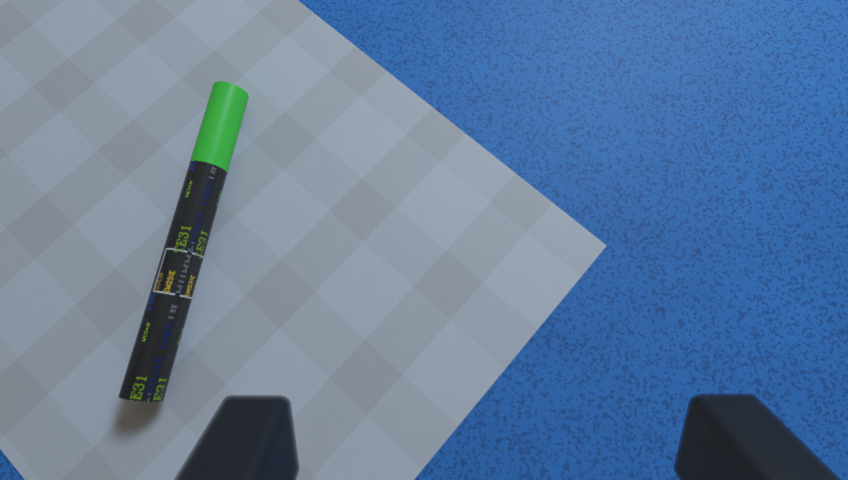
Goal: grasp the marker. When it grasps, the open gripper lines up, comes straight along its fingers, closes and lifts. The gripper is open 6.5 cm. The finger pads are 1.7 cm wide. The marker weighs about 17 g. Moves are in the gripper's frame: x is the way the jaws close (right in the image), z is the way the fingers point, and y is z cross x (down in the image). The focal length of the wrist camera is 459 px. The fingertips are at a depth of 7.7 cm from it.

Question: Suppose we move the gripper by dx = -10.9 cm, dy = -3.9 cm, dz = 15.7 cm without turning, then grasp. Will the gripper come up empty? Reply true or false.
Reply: false

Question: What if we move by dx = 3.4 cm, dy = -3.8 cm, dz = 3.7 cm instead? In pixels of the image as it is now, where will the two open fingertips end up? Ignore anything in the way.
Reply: (480, 169) and (782, 167)

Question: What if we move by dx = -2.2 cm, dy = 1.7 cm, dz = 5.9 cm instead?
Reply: (279, 335) and (494, 334)

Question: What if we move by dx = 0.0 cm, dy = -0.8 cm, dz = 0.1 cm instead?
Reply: (291, 394) and (688, 393)

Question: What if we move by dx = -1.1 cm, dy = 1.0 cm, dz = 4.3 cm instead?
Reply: (300, 345) and (546, 344)

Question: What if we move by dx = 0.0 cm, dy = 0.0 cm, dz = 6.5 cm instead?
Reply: (352, 276) and (568, 275)
